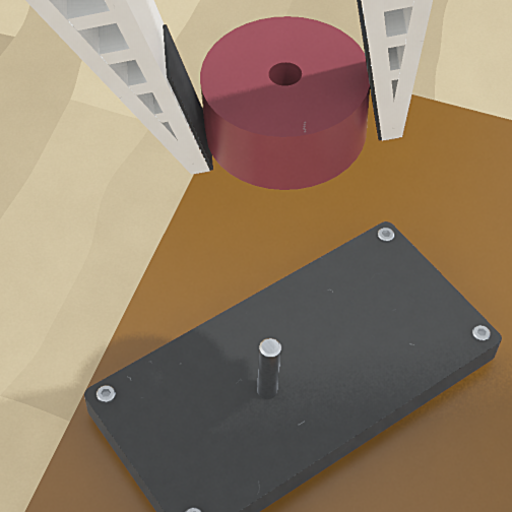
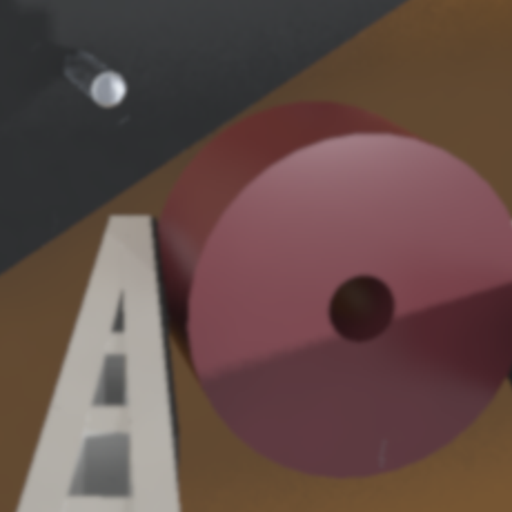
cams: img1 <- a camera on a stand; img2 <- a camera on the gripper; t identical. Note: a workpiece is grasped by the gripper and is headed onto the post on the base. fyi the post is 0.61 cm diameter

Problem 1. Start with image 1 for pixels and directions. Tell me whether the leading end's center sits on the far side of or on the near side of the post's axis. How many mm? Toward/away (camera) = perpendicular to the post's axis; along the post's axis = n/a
near side, 1 mm

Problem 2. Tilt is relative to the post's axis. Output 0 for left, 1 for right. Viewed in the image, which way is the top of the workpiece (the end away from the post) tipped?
0

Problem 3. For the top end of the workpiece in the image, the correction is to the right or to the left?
right
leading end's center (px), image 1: (286, 129)
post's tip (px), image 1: (270, 346)
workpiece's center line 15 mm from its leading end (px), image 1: (285, 76)
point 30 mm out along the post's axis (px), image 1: (274, 284)
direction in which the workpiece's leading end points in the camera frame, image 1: [0.03, 0.57, 0.82]
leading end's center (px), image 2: (306, 255)
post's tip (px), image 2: (109, 90)
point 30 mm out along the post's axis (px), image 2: (157, 127)
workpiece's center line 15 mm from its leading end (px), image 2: (358, 305)
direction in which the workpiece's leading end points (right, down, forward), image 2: [-0.15, -0.11, 0.98]
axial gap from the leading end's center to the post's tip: 88 mm
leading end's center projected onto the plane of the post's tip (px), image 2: (108, 96)
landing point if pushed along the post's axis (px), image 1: (270, 349)
